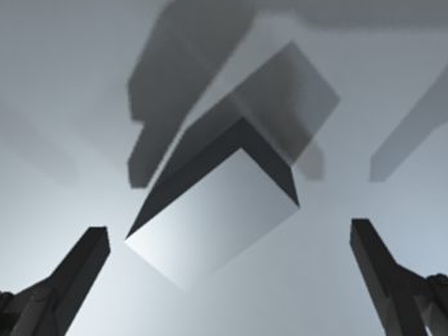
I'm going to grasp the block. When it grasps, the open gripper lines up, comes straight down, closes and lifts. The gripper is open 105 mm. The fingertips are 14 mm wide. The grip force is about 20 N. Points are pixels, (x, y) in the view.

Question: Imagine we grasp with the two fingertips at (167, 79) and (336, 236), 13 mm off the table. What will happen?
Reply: It's held firmly, and lifts cleanly.
